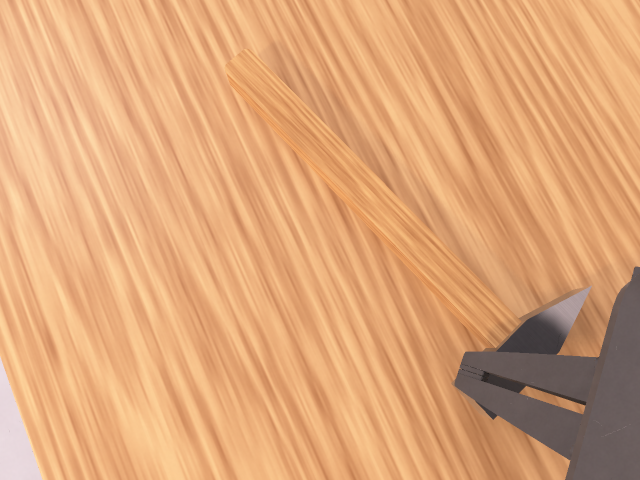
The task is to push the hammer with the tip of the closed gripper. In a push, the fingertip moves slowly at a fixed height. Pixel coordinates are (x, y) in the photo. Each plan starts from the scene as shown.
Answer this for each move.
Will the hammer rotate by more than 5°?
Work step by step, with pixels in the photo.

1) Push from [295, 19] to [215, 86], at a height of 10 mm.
Center of mass: [493, 330]
Looking along the push, its line passes 219 mm right of the center of mass.
Pushing on the right turns it counterclockwise.
Answer: Yes.

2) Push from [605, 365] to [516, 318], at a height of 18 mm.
Center of mass: [493, 330]
Looking along the push, its line passes 11 mm right of the center of mass.
Pushing on the right turns it counterclockwise.
Answer: Yes.

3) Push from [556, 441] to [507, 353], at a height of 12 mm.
Center of mass: [493, 330]
The line of the push goes through the center of mass.
That leaves almost no lever to turn it.
Answer: No.
